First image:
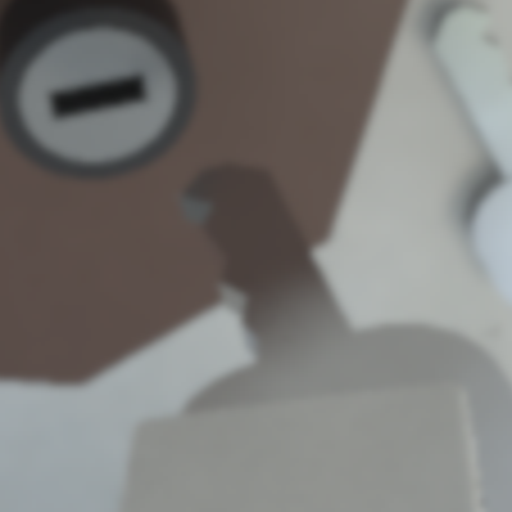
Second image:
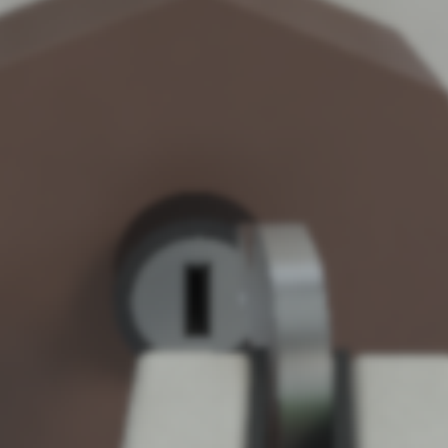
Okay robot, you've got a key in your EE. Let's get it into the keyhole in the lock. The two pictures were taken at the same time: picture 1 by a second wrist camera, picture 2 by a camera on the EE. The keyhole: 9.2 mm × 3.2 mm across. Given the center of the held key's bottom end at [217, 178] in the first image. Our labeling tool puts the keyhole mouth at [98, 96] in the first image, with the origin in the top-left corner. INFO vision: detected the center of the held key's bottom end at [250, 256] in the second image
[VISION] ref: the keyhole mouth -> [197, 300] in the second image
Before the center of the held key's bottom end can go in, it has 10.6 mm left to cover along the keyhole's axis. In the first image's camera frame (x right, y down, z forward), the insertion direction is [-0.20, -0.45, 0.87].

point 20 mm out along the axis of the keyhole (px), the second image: [207, 378]
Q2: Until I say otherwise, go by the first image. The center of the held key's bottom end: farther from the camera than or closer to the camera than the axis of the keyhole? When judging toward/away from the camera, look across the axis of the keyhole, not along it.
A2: farther
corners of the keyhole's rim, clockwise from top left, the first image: [46, 92], [143, 72], [148, 100], [53, 120]
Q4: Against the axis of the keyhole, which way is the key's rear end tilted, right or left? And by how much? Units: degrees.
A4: right, 5°
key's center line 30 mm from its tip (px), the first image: [312, 379]
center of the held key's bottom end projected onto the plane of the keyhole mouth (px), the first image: [200, 119]
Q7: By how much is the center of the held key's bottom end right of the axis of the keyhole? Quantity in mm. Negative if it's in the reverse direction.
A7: 9.0
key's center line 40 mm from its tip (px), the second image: [287, 396]
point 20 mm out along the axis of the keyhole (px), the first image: [119, 214]
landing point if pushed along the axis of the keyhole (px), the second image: [242, 222]
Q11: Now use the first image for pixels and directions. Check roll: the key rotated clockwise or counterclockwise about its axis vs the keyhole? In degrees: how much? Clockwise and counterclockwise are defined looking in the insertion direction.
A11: counterclockwise, 2°
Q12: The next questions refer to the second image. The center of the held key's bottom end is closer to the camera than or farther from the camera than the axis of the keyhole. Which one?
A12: closer
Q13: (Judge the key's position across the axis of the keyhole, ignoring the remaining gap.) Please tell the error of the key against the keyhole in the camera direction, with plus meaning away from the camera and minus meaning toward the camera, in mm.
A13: -8.1 mm
